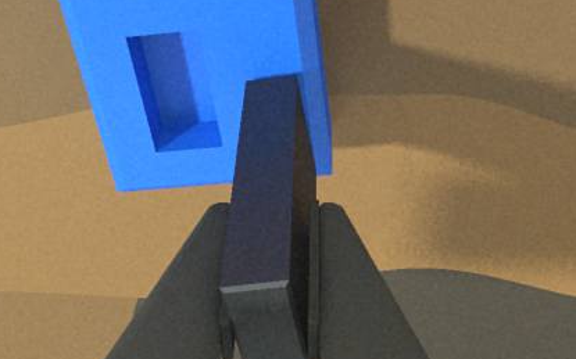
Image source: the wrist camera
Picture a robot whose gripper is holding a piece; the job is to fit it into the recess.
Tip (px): (282, 124)
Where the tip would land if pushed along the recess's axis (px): (282, 121)
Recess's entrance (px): (176, 94)

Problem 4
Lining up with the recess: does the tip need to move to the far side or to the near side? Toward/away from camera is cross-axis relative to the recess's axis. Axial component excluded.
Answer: Near side

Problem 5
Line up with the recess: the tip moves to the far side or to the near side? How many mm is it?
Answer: 1.6 mm to the near side
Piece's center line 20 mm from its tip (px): (275, 234)
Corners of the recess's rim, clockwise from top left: (125, 37), (198, 29), (222, 146), (155, 152)
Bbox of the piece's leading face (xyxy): [245, 72, 316, 173]

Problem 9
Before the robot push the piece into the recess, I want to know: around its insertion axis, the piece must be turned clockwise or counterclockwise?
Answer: Clockwise

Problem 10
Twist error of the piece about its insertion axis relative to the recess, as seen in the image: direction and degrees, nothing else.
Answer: counterclockwise 3.1°
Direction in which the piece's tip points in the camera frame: [0.02, -0.58, 0.82]

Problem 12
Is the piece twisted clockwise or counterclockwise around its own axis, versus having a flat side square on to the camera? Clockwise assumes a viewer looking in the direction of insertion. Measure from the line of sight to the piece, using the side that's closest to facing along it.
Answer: Counterclockwise

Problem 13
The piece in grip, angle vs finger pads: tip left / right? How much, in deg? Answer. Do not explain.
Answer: 0.1° right

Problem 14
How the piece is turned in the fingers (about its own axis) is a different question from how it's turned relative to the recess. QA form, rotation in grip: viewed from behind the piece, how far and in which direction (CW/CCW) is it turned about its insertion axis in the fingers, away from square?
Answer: 9.1° CCW

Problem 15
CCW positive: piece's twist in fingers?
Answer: +9.1°
